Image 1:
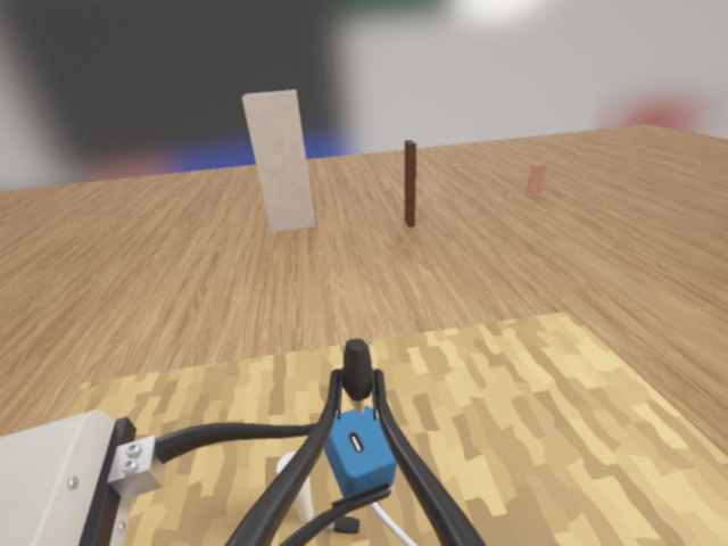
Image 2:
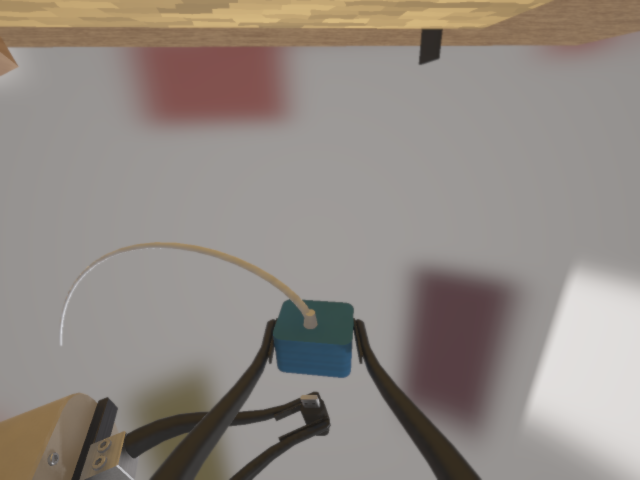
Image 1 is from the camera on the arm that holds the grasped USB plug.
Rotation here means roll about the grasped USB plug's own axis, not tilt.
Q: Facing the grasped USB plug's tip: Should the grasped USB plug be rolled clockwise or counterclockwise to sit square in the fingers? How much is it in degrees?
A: Counterclockwise, 25.7°
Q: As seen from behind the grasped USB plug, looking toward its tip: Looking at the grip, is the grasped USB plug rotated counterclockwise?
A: Yes
